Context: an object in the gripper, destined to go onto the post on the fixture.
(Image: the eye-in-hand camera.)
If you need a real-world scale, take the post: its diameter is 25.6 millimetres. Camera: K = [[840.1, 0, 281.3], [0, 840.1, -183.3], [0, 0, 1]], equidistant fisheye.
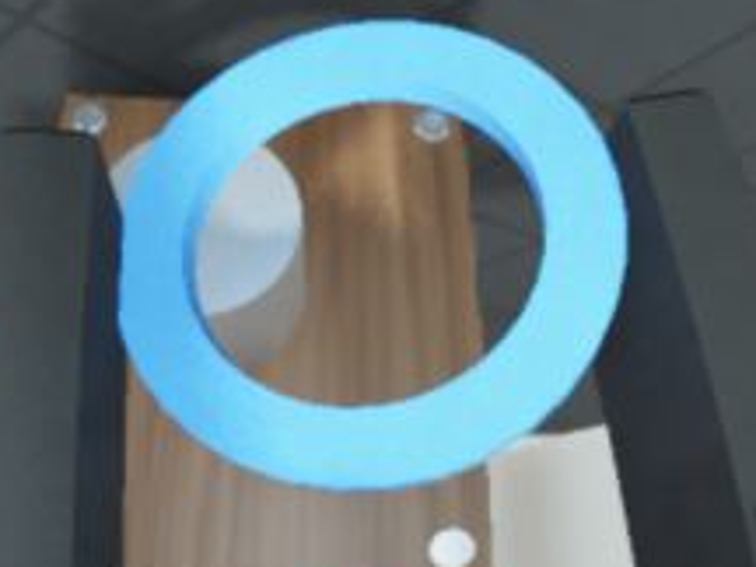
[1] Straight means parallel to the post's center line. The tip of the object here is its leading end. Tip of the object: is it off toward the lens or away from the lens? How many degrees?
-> Toward the lens, 2°

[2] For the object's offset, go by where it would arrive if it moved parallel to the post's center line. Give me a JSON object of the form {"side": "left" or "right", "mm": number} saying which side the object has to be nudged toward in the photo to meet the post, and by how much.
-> {"side": "left", "mm": 17.0}

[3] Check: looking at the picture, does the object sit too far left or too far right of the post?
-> Too far right

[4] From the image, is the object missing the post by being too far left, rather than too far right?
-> No

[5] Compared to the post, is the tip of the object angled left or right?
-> Right.

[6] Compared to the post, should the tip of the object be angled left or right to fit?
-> Left.

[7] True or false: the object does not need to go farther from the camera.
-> False

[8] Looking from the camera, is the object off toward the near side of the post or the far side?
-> Near side
